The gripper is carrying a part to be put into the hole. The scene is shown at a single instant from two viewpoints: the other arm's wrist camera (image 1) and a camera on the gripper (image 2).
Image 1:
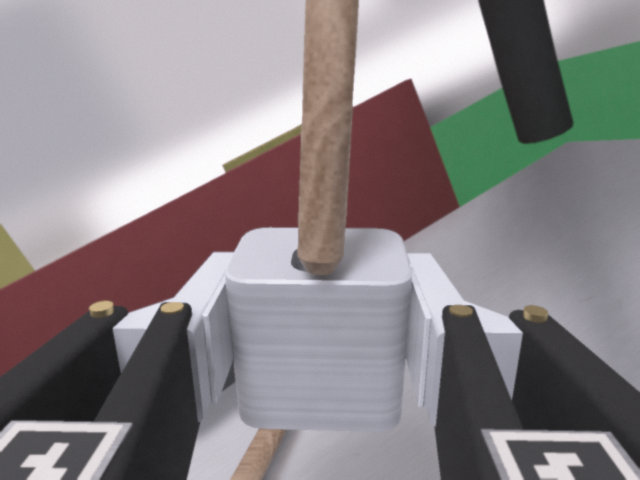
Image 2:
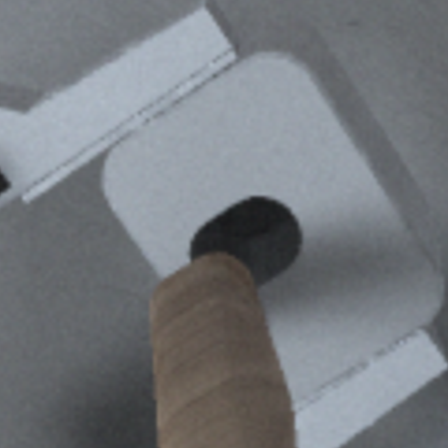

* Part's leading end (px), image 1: (320, 268)
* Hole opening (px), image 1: (315, 257)
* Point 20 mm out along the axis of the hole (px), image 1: (313, 182)
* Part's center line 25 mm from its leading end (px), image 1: (325, 163)
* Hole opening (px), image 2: (245, 246)
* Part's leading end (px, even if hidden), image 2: (200, 292)
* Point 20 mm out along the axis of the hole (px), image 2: (236, 283)
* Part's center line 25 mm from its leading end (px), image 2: (209, 337)
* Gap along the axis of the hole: 1 mm
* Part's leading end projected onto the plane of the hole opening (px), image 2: (201, 289)
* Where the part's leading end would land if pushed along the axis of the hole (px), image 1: (320, 273)
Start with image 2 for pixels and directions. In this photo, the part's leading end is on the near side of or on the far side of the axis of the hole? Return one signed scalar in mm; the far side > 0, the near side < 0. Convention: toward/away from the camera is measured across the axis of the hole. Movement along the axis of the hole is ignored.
8
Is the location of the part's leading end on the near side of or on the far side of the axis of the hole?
Far side
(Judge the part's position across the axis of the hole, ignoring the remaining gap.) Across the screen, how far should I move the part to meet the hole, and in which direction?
4 mm to the right
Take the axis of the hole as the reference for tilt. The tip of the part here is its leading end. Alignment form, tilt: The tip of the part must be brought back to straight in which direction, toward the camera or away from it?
The tip must be brought back 4° toward the camera.
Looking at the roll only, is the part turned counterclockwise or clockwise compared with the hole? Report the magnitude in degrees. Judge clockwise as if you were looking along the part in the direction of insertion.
2° clockwise
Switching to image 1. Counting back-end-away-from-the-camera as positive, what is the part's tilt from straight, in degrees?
7 degrees
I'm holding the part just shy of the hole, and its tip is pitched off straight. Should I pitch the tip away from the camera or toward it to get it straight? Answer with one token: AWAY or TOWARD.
AWAY
